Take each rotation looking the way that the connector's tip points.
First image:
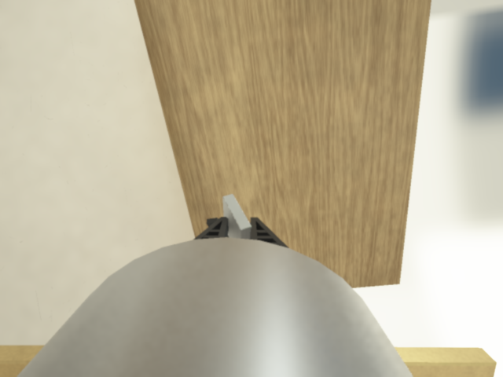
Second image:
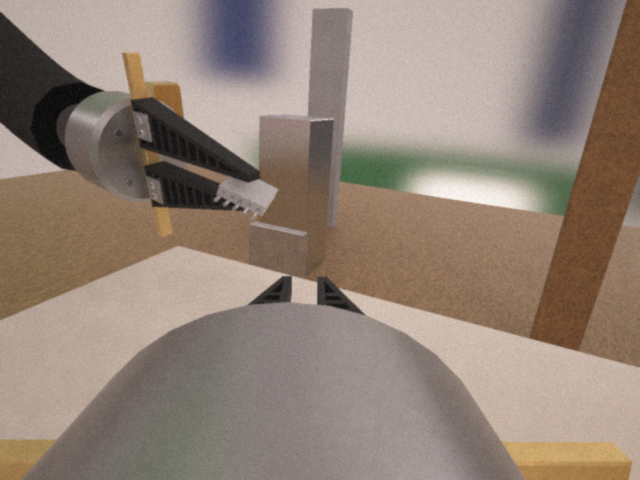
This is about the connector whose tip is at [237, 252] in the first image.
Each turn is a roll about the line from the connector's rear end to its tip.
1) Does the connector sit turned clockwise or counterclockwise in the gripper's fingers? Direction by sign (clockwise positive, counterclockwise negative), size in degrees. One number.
-24
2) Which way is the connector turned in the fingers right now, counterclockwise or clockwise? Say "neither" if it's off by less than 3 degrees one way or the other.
Counterclockwise
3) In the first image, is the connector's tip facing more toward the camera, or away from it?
Away
